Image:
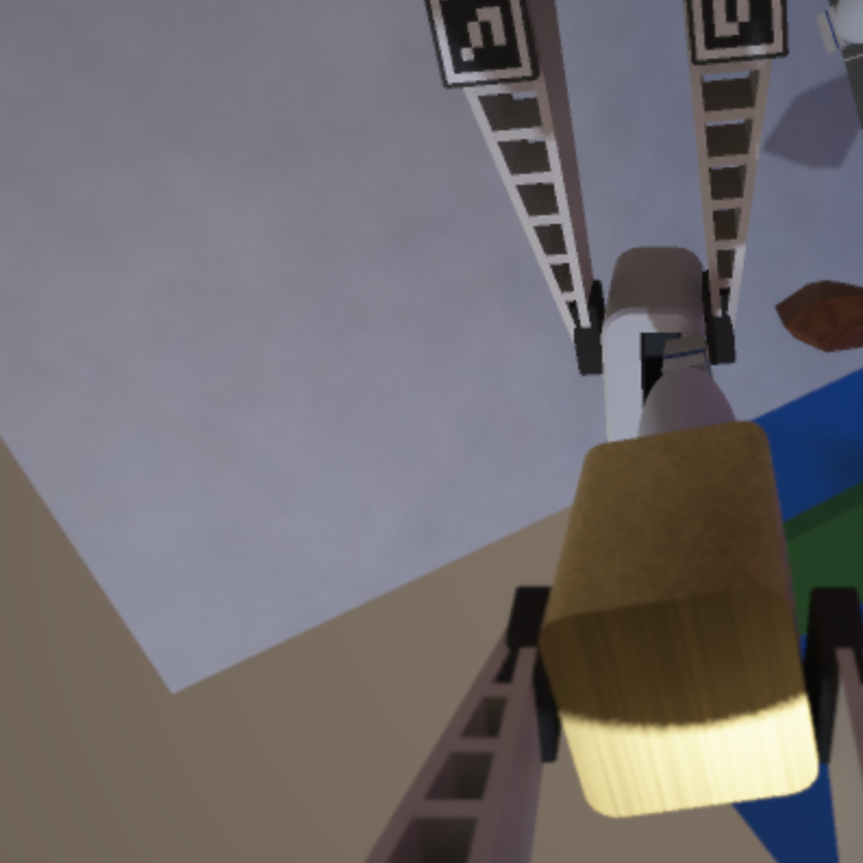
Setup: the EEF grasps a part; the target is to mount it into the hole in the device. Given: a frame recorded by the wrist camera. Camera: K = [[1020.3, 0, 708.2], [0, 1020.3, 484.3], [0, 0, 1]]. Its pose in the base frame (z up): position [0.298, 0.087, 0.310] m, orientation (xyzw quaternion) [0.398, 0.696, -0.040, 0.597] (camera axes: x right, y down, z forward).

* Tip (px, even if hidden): (693, 378)
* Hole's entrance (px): (661, 374)
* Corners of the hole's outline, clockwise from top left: (639, 333), (681, 332), (682, 414), (642, 414)
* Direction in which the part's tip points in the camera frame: [0.00, -0.45, 0.89]
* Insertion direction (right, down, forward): [-0.01, -0.54, 0.84]
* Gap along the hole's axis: 2.5 mm
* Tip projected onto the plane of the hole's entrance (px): (693, 372)
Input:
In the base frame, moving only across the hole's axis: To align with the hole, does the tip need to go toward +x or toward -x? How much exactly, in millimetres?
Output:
0.2 mm +x
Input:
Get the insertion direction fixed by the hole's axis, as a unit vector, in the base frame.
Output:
[0.35, -0.82, -0.46]
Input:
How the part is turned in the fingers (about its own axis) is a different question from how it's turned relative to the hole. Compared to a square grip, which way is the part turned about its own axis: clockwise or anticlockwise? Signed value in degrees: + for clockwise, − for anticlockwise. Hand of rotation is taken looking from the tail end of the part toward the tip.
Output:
-11
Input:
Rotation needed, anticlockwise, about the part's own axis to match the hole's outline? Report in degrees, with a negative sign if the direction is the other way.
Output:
-10
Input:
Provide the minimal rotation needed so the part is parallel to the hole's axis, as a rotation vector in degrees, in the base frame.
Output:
[0, 3, -5]
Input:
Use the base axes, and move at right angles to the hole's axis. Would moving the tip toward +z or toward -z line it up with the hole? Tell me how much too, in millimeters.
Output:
6.0 mm +z
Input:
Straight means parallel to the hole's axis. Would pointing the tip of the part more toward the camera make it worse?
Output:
No
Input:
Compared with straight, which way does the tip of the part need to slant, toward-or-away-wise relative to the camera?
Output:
Toward the camera
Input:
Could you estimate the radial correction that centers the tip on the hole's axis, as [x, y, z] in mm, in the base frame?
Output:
[0.2, -3.3, 6.0]
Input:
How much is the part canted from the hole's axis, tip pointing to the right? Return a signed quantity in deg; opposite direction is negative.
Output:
1
